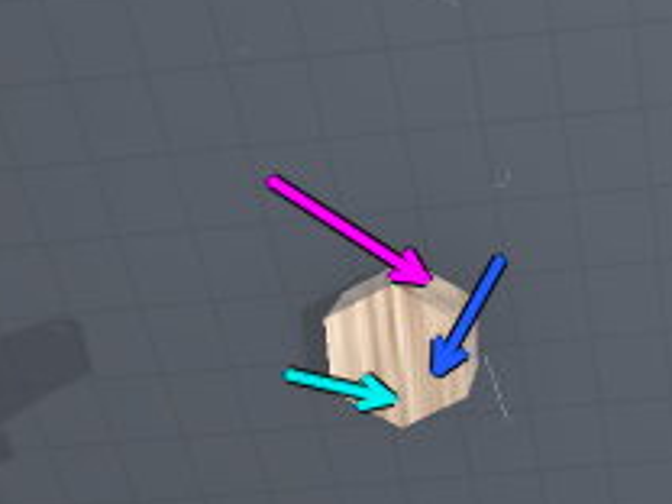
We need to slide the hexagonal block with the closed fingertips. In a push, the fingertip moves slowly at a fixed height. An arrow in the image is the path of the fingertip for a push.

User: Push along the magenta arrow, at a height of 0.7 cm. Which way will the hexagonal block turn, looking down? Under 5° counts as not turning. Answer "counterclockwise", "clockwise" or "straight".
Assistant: clockwise

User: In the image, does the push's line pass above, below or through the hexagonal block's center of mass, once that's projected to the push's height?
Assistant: Above it

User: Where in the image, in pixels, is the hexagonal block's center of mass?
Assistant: (404, 343)

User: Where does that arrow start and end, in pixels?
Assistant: From (272, 181) to (423, 278)
